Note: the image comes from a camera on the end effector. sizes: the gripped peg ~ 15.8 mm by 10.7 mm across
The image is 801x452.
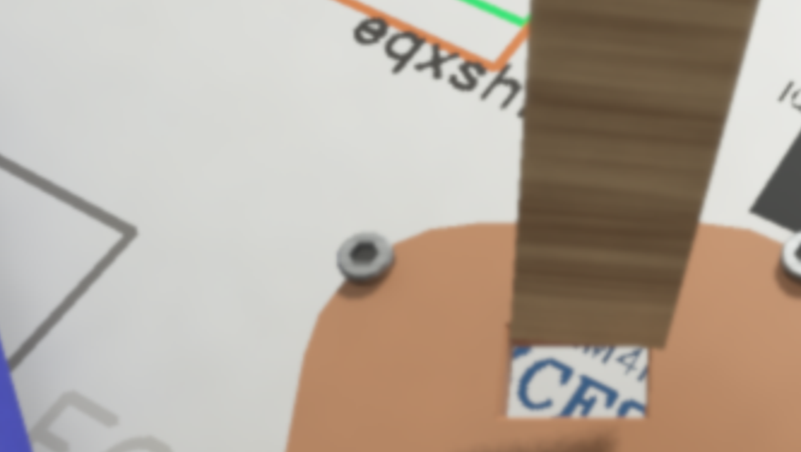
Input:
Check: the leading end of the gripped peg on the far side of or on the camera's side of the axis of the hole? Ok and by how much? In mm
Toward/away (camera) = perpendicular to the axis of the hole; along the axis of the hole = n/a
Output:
far side, 0.6 mm
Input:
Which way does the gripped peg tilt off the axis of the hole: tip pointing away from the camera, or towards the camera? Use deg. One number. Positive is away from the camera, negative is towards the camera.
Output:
2.7
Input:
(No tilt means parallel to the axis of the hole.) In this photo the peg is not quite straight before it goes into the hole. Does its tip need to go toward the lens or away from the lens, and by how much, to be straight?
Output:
Toward the lens, 2.7°
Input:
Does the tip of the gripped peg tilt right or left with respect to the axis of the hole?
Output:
left
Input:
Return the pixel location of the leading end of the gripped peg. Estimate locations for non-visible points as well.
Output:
[590, 302]
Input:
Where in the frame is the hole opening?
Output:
[575, 370]
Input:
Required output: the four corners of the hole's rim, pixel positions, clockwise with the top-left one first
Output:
[508, 327], [648, 327], [644, 415], [499, 415]
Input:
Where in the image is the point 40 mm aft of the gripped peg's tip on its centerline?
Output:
[627, 71]
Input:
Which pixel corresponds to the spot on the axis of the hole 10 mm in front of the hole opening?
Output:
[565, 329]
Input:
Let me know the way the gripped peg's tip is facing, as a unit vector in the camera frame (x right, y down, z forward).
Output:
[-0.17, 0.53, 0.83]
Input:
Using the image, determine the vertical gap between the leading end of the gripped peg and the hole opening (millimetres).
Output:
13.7 mm
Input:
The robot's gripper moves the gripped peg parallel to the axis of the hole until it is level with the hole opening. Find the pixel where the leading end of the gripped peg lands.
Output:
[601, 359]
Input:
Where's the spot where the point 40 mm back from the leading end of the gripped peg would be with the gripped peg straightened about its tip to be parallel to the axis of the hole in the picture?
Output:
[544, 64]
